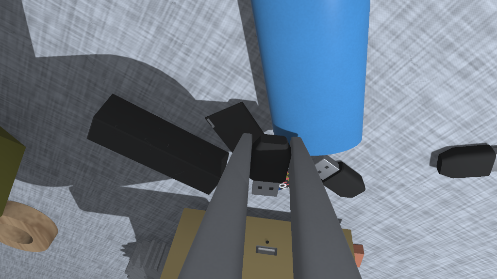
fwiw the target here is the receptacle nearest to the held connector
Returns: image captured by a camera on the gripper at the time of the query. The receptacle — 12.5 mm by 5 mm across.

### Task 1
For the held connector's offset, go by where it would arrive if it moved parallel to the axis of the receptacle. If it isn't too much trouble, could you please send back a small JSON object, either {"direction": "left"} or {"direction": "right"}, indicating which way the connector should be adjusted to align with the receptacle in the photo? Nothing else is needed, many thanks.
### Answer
{"direction": "right"}
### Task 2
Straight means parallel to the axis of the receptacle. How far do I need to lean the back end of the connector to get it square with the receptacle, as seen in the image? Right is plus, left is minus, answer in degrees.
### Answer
-2.0°
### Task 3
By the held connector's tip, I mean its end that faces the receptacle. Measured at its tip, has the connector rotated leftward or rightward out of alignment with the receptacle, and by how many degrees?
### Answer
Leftward, 2.0°
